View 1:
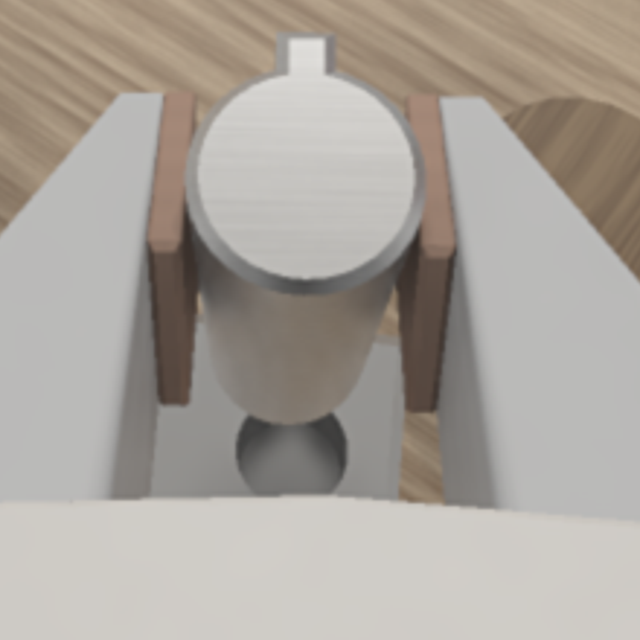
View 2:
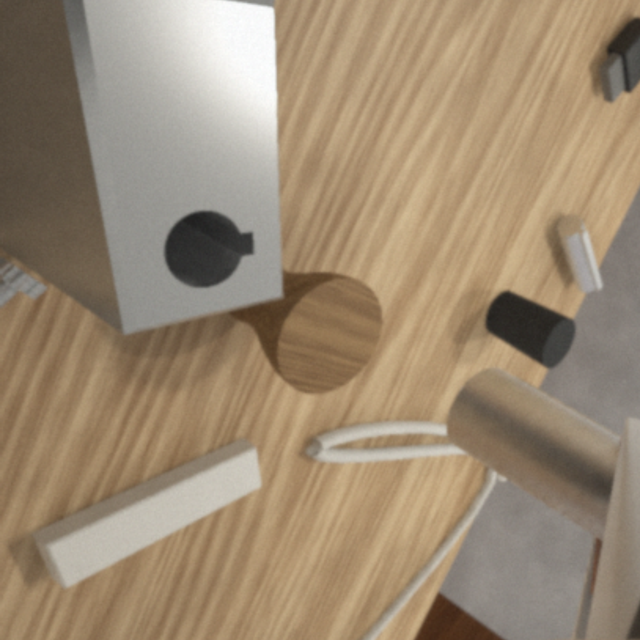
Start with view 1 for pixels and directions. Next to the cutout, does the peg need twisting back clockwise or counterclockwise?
clockwise

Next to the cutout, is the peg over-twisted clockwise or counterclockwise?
counterclockwise

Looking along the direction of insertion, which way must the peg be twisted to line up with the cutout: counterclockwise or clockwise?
clockwise

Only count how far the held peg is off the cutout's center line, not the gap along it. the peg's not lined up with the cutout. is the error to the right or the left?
to the left

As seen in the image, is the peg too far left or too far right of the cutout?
Too far left

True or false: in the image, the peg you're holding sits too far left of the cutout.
True
